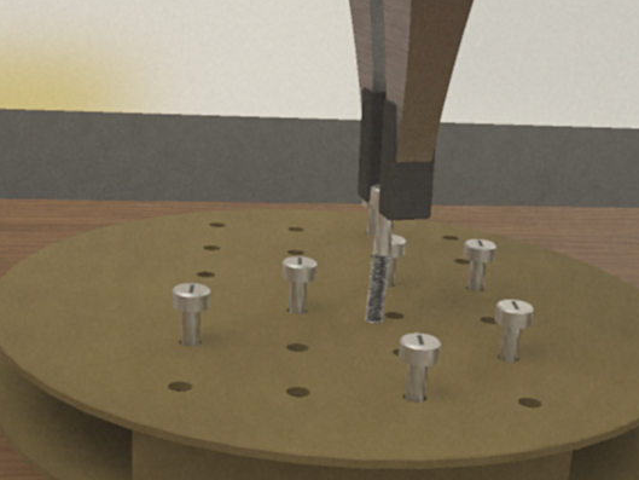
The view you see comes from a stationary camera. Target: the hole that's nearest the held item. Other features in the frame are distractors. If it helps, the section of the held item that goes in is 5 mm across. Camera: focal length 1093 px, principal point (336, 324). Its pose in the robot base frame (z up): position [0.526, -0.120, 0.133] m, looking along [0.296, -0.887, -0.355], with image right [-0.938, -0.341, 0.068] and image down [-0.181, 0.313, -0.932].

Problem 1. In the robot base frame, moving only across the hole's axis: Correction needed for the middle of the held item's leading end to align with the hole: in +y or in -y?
-y
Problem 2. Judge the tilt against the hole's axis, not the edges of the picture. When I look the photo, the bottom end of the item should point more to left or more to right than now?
right
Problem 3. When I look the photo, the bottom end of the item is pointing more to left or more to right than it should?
left
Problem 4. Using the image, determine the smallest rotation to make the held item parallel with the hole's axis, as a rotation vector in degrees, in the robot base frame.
[-2, 1, 0]
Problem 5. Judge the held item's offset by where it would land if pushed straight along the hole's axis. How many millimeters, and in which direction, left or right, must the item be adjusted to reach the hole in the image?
6 mm, right
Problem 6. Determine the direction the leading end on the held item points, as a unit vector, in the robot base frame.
[0.02, 0.03, -1.00]
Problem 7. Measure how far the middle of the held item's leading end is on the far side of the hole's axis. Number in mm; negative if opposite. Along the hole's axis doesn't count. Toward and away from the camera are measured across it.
-6
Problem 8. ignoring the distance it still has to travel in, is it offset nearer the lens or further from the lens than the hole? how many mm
nearer the lens, 6 mm
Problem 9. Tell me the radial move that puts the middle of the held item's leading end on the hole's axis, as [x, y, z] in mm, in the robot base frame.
[-3.7, -7.7, 0.0]
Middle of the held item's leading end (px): (373, 320)
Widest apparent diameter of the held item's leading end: 17 px
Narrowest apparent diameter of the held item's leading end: 6 px
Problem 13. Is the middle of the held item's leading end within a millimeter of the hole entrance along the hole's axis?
Yes
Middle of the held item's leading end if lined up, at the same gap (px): (394, 314)
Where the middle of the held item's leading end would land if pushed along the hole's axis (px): (373, 321)
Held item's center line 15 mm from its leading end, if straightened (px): (377, 269)
